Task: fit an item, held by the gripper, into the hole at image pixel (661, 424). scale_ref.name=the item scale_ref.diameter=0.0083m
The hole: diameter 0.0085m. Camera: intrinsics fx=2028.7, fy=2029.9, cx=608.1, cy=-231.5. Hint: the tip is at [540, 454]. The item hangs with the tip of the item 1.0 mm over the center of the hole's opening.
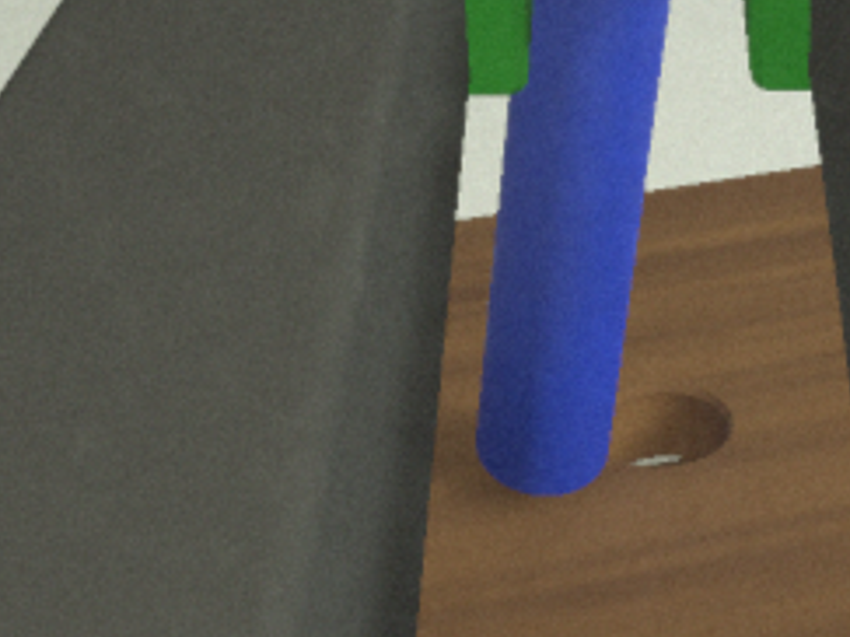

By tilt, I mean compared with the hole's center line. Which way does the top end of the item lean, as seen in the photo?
Right

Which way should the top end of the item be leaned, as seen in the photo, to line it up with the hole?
Left

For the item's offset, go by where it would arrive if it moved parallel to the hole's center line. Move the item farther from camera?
Yes

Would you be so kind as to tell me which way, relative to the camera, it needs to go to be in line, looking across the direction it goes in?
Away from the camera

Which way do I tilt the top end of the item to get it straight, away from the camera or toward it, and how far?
Away from the camera, 13 degrees

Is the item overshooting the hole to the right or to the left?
left

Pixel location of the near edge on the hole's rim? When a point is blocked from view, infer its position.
[665, 462]

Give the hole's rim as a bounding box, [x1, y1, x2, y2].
[596, 387, 727, 462]

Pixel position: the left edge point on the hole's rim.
[595, 427]

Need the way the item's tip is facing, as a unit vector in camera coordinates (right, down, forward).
[-0.10, 0.88, 0.46]

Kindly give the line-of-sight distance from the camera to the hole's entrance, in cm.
13.7 cm

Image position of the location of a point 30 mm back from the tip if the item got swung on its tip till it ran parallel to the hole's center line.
[515, 2]

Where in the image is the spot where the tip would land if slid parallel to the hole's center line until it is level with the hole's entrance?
[541, 468]
